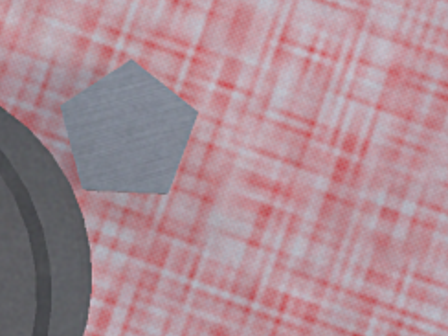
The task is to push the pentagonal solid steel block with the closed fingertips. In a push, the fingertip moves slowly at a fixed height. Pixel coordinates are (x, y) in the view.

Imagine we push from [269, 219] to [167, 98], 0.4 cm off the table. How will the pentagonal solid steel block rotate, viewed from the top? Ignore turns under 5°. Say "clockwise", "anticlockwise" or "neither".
anticlockwise
